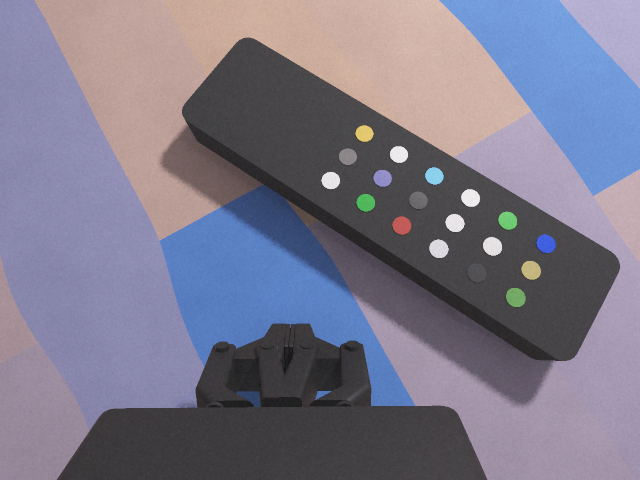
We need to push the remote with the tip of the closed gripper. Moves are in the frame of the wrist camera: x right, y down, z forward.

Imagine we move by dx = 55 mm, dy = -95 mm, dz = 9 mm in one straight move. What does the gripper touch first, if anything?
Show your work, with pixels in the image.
Path of the gripper's tip: (291, 338) to (429, 97)
Height above the table: 5 mm to 20 mm
After 39 mm, a finger hits the remote at (359, 235).
Answer: The remote
